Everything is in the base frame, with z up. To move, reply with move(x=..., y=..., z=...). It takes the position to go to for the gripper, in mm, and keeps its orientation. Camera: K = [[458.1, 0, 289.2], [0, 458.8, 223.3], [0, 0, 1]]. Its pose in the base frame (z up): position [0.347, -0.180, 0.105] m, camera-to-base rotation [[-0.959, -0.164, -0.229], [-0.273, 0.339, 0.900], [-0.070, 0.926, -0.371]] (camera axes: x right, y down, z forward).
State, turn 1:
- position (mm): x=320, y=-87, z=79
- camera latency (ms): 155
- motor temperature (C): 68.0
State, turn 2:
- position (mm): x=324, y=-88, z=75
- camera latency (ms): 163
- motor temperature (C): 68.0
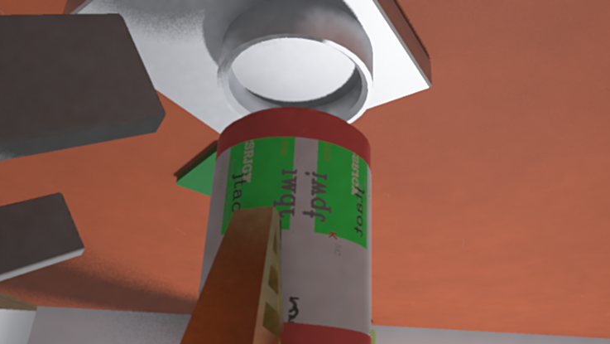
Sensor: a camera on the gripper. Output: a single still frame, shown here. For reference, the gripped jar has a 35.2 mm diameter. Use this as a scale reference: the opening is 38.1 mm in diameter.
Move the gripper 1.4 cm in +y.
move(x=324, y=-74, z=75)
